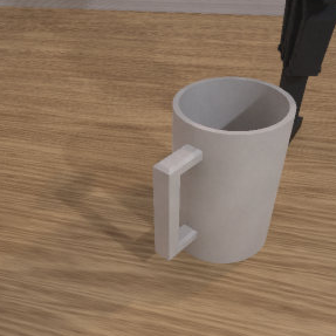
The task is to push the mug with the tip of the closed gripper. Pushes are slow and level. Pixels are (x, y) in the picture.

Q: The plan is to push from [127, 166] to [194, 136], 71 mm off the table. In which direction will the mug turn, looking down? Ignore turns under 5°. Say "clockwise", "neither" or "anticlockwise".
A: clockwise
